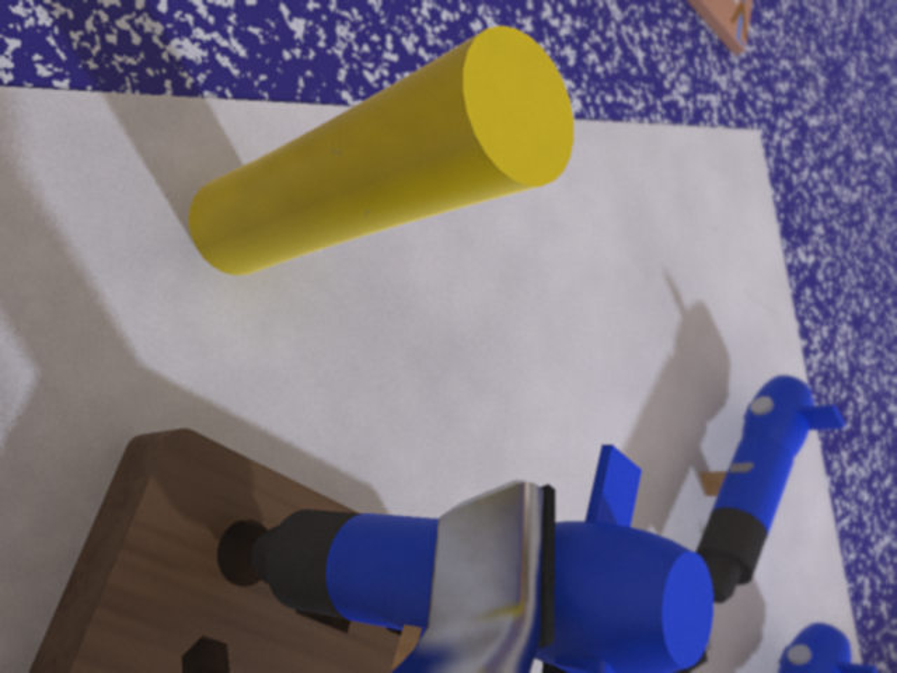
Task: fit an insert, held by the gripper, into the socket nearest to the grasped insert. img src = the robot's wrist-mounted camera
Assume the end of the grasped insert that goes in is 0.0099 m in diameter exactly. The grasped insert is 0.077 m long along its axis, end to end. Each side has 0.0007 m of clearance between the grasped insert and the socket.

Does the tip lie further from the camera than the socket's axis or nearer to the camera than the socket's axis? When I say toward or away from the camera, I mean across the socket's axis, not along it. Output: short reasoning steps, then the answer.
Tip at [267, 554], socket at [246, 552]
Gap along the axis ≈ 2.9 mm
Pushed straight in, it lands at [258, 553]
Its miss has a component of 12.3 px further from the camera
Scale that way ≈ 5.04 px/mm
Offset = 12.3 / 5.04 = 2.4 mm
Answer: further
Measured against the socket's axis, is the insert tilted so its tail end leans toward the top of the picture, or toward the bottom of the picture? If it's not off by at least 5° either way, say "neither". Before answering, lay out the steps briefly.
Tip at [267, 554]
50 mm back along its center line: [503, 584]
If it were straight, that would be at [475, 563]
The difference has a component of 20.4 px toward the bottom of the picture
At about 7.66 px/mm, that's 20.4 / 7.66 = 2.7 mm
Its tail end leans asin(2.7 / 50) = 3° that way, so its tip points toward the top of the picture
Answer: neither
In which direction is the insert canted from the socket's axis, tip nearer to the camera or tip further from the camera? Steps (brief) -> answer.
If it were straight, the insert would be seen about 33° from end-on
It's seen about 40° from end-on
Its tail end leans 40 - 33 = 7° further from the camera, so its tip points nearer to the camera
Answer: nearer
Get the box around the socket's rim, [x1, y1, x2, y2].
[216, 519, 274, 586]
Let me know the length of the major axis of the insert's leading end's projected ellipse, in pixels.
43 px
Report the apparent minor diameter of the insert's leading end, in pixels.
33 px
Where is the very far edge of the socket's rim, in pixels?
[274, 554]
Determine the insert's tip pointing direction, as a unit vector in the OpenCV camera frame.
[-0.76, 0.06, 0.64]
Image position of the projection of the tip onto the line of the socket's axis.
[255, 553]
